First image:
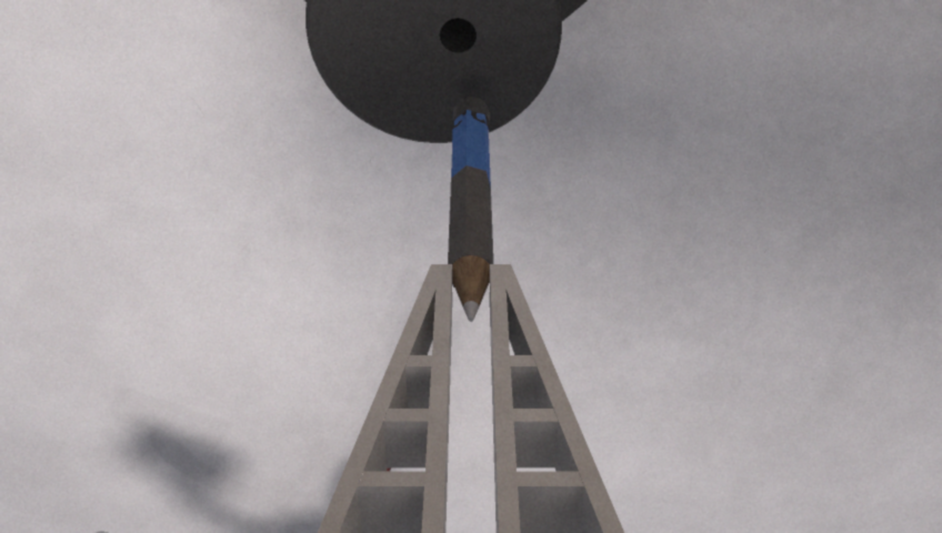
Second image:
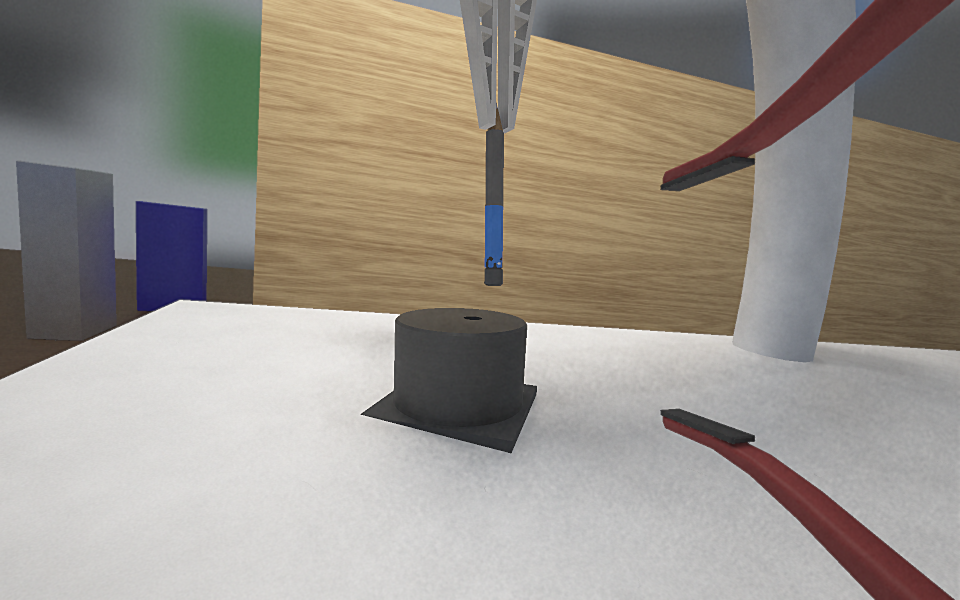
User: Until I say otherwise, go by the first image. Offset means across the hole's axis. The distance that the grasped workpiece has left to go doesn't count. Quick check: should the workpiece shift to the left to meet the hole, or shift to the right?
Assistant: It should shift to the left.

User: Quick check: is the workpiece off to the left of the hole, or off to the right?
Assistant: It's off to the right.

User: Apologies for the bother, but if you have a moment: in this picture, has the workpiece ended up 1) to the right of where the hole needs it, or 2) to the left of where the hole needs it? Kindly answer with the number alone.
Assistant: 1

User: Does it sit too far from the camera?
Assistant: Yes.

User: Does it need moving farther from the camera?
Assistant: No.

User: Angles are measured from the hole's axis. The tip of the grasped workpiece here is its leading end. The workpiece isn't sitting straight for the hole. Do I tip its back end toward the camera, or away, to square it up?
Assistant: Away

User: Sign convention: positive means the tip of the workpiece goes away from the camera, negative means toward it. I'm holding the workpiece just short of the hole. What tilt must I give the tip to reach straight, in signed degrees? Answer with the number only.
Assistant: -5
